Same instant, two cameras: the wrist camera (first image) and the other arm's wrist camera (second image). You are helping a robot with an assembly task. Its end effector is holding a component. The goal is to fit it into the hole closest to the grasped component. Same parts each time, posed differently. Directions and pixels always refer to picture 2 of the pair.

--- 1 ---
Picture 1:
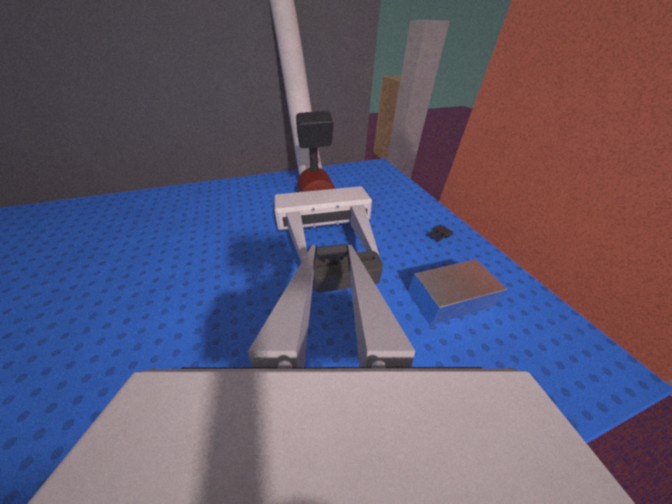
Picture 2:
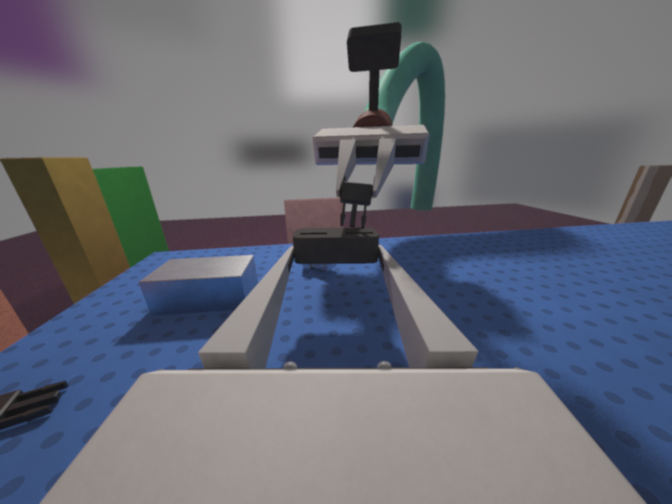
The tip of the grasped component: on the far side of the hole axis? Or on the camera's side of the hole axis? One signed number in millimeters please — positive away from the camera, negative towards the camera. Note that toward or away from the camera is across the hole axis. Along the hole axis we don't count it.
-0.7

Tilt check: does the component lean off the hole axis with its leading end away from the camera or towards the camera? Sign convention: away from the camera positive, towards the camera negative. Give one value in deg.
-33.2

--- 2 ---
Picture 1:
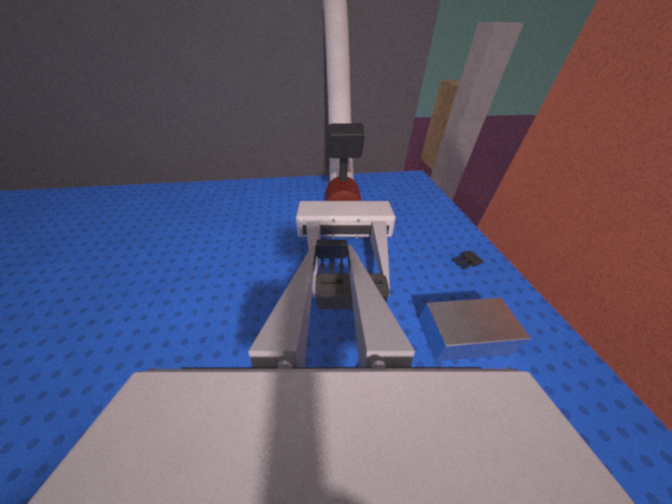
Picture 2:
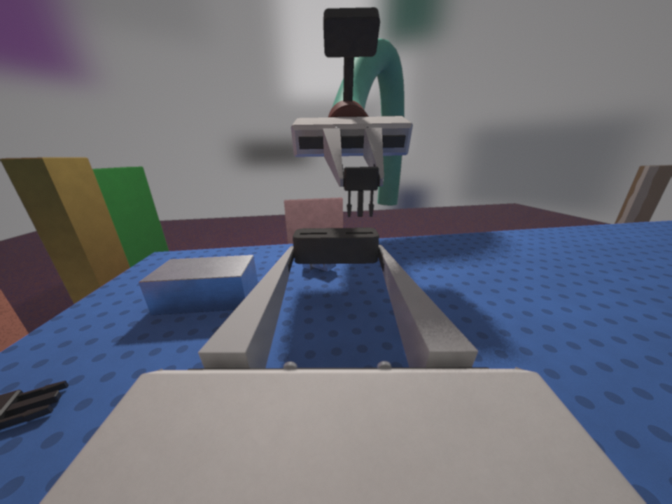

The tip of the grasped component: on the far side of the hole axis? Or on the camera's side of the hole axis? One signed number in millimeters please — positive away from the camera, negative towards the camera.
0.0

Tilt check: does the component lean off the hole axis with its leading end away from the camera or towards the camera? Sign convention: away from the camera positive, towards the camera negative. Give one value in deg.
0.0

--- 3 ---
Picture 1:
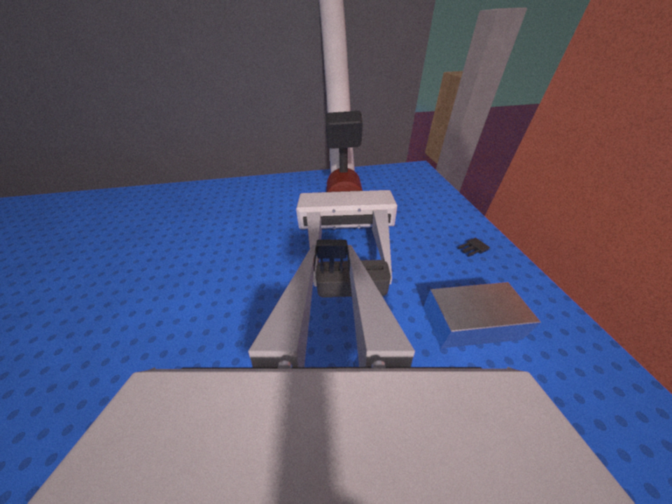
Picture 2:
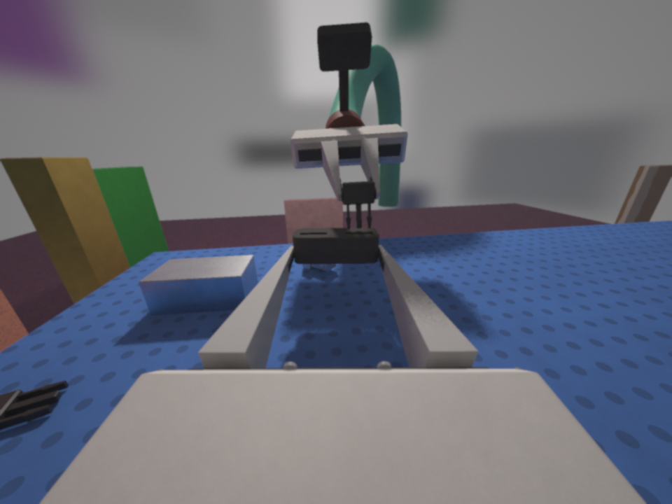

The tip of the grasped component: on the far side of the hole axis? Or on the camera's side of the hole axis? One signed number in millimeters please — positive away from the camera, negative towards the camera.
+6.0

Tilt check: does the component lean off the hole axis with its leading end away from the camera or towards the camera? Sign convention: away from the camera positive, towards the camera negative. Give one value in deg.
+0.4

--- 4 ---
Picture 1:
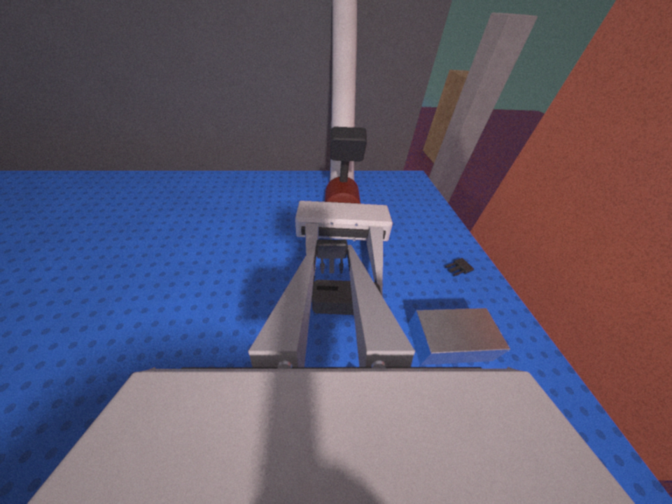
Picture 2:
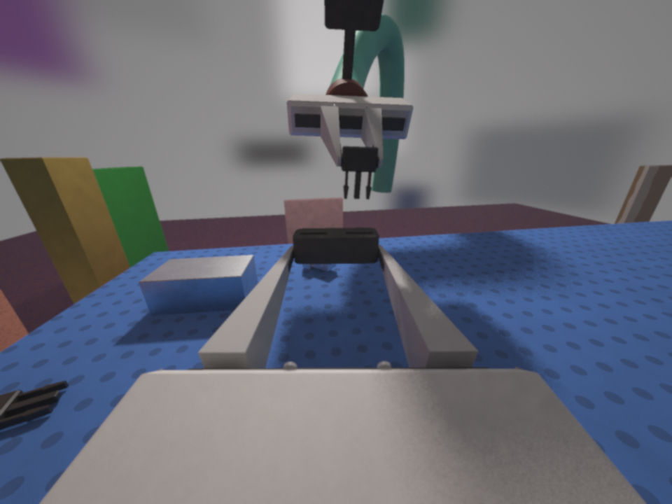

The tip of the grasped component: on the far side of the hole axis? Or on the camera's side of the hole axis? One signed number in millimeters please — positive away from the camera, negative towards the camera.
+0.8

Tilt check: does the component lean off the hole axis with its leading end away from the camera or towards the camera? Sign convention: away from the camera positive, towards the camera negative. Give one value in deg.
+2.8

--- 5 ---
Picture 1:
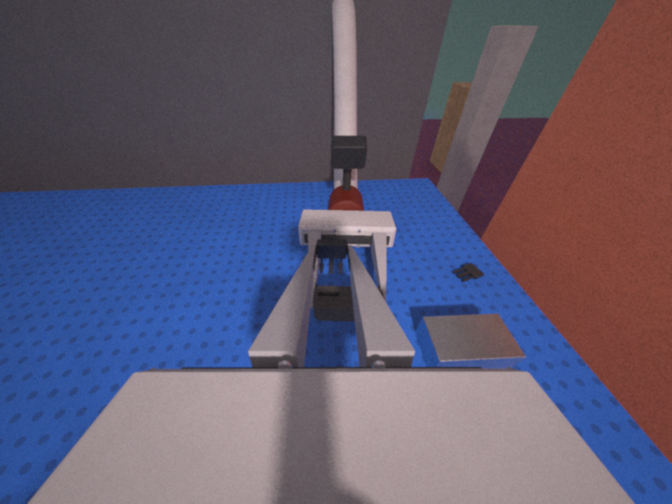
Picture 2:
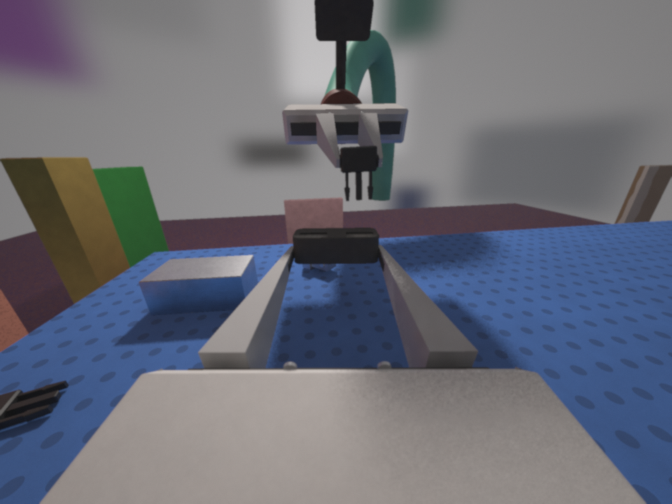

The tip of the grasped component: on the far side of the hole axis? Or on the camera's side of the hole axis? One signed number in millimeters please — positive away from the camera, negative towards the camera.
-4.5

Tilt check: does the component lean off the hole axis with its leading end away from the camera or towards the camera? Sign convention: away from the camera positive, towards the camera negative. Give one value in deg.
+0.6
